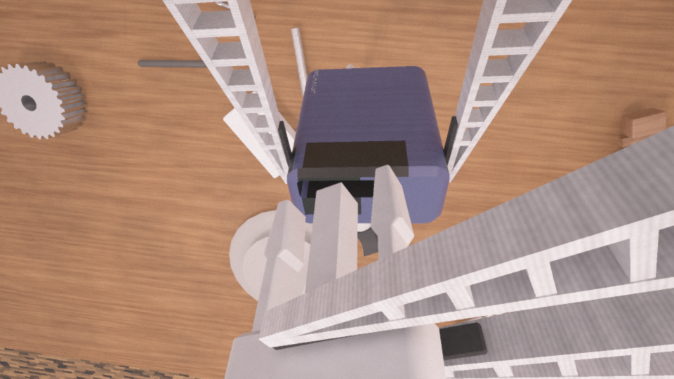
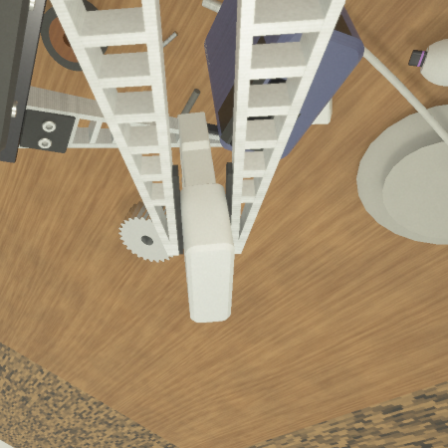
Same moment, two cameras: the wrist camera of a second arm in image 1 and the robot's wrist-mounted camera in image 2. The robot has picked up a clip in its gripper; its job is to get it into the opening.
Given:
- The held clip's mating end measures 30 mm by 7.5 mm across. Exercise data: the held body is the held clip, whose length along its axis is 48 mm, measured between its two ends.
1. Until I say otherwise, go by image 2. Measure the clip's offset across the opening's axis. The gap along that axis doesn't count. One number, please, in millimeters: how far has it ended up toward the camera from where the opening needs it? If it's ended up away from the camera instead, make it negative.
+16.7 mm
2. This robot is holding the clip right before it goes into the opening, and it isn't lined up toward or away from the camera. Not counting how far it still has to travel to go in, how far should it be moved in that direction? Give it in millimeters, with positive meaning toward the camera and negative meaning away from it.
-16.7 mm
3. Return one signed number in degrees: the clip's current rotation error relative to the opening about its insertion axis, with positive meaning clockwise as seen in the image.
-25
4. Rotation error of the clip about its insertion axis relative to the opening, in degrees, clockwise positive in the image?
-25
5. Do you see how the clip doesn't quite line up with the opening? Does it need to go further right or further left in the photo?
It needs to go further right.
